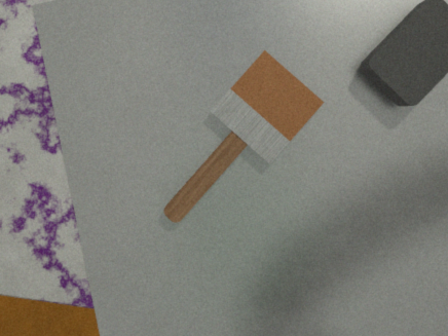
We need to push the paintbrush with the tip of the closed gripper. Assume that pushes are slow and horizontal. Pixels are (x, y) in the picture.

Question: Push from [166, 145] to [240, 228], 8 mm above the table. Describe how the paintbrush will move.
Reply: It slides, and turns counterclockwise by about 40° (seen from above).
